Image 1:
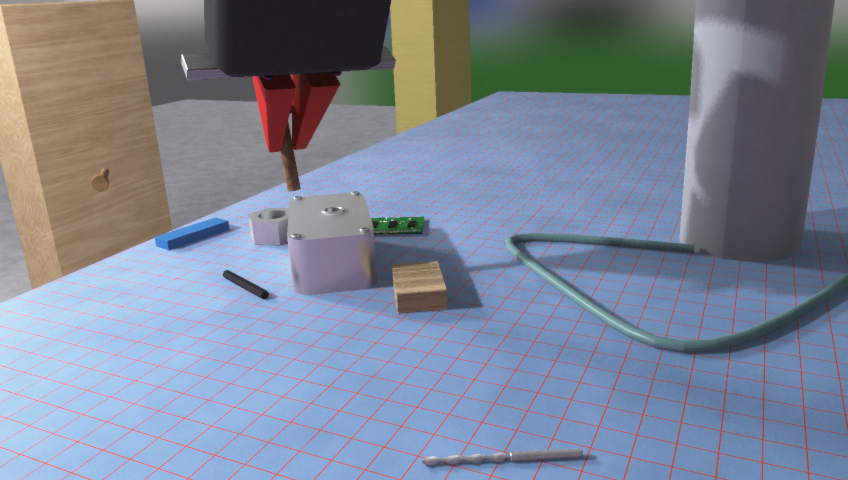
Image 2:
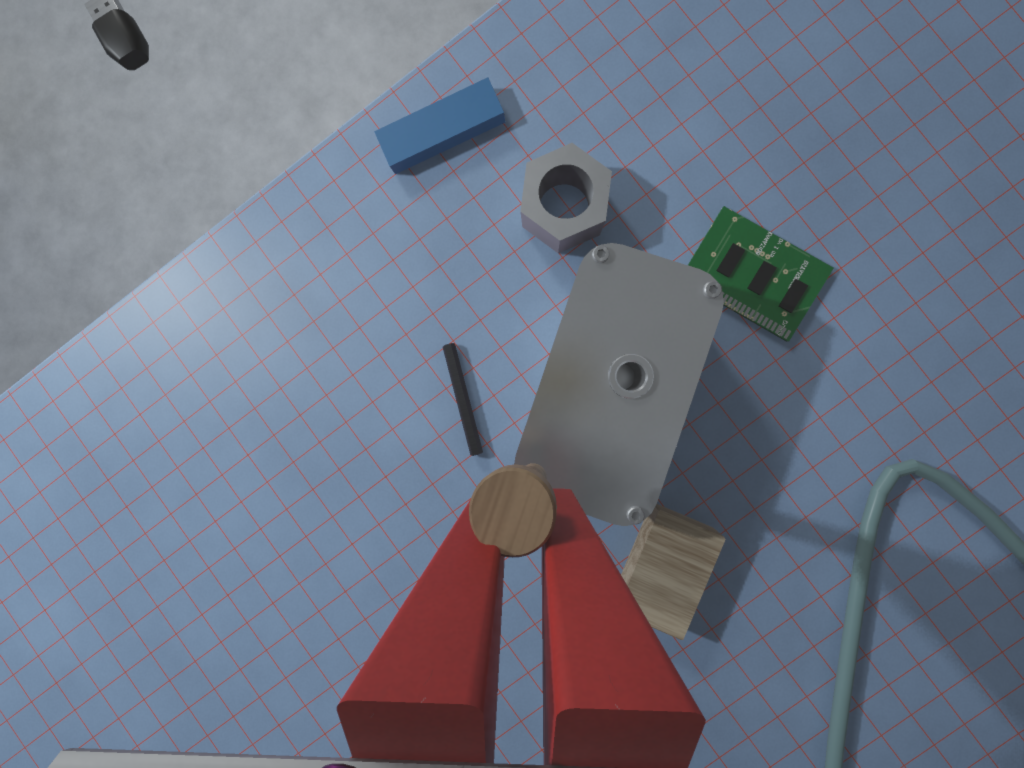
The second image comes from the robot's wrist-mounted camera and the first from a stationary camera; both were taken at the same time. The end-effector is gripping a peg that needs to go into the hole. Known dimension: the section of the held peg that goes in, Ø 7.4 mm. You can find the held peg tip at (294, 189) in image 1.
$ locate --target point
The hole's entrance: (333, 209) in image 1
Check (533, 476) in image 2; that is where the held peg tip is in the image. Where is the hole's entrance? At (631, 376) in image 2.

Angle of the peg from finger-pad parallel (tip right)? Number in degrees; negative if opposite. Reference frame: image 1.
5
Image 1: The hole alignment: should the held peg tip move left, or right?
right
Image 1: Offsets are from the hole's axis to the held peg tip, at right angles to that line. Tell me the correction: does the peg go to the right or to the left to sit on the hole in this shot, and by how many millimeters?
To the right, 21.6 millimeters
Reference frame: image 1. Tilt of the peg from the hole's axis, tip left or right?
right
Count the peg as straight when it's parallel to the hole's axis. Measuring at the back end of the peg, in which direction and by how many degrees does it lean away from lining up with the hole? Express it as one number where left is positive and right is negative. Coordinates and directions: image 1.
+5°
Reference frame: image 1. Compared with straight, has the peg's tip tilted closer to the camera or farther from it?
Closer to the camera.
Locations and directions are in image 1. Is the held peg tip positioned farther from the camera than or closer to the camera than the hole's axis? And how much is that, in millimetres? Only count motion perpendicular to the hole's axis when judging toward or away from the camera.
36.6 mm closer
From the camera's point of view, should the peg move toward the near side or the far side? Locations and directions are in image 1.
Toward the far side.
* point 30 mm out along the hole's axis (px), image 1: (329, 162)
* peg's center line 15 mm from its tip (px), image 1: (289, 163)
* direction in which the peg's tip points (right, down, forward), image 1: [0.13, 0.95, 0.27]
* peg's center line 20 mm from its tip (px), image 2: (526, 487)
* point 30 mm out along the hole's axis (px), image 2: (654, 374)
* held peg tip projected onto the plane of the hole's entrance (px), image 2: (534, 460)
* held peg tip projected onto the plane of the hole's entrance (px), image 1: (298, 231)
